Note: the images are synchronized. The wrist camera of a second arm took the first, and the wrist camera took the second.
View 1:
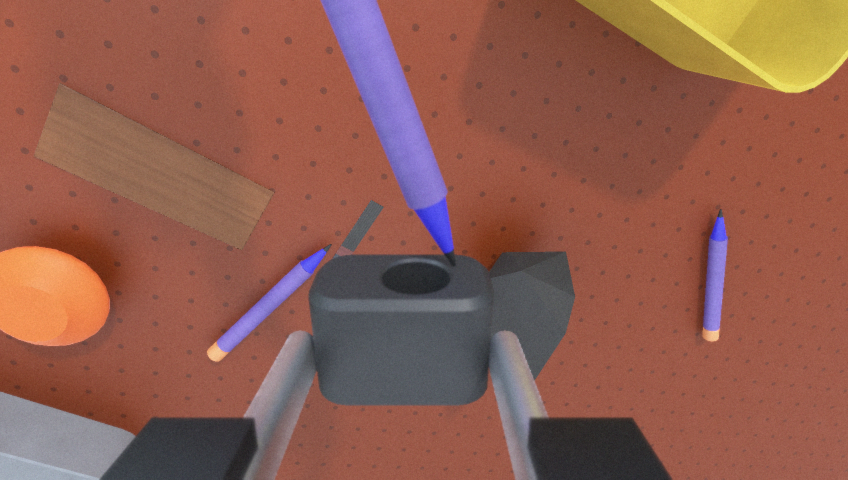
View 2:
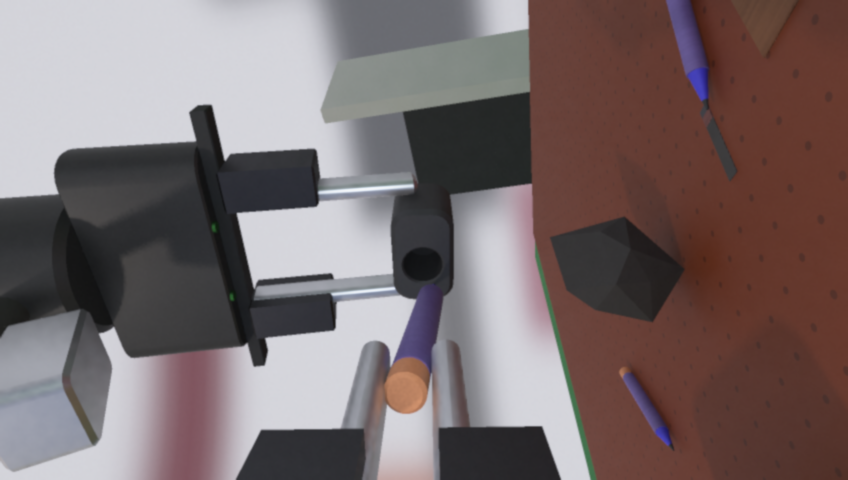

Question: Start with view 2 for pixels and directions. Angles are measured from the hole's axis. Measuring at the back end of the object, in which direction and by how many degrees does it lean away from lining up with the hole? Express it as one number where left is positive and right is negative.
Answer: +4°

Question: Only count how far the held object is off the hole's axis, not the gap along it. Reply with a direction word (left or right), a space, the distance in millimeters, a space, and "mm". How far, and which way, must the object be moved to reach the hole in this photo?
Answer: left 4.7 mm

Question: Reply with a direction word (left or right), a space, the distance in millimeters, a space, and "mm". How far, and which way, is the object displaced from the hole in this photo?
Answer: right 4.7 mm

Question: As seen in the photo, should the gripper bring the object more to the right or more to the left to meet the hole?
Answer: It should bring it more to the left.

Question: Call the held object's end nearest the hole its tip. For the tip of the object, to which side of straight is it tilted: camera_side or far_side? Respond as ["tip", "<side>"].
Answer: ["tip", "far_side"]

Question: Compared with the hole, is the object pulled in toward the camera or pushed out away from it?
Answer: Pushed out

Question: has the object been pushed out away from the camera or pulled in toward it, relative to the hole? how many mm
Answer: pushed out away from the camera, 9.7 mm
